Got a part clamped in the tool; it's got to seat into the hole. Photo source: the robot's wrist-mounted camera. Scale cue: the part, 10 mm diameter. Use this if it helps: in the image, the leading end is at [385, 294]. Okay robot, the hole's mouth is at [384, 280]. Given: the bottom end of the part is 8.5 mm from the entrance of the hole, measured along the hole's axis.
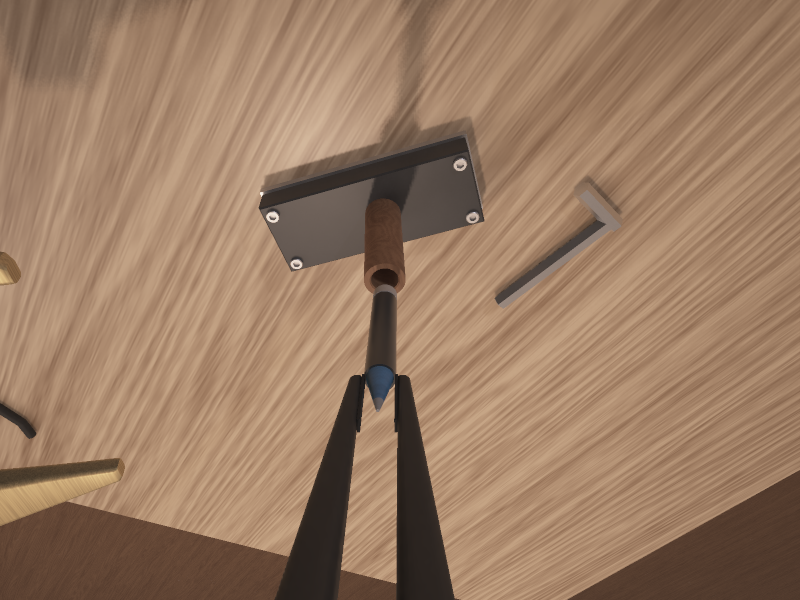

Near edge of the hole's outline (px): [384, 269]
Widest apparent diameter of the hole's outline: 28 px
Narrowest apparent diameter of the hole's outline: 22 px
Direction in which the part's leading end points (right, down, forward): [0.00, -0.38, 0.92]
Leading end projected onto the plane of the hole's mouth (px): [384, 282]
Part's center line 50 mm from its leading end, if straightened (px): [387, 385]
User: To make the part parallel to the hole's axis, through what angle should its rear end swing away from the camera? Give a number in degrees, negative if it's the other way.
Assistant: 17
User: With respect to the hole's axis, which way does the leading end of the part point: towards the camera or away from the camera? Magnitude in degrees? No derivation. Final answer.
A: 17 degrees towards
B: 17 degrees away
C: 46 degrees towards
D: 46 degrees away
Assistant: B
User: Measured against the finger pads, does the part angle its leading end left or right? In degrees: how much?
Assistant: 0 degrees
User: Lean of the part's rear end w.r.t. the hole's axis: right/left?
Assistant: Left
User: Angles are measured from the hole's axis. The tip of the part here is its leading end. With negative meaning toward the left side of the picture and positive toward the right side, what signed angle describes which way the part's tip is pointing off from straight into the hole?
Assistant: +2°
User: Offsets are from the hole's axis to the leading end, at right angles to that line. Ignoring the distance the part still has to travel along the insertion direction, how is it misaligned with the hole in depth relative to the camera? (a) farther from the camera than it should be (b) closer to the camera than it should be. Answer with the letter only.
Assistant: a
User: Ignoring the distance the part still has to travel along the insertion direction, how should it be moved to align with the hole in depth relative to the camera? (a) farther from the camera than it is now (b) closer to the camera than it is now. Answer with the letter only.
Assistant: b
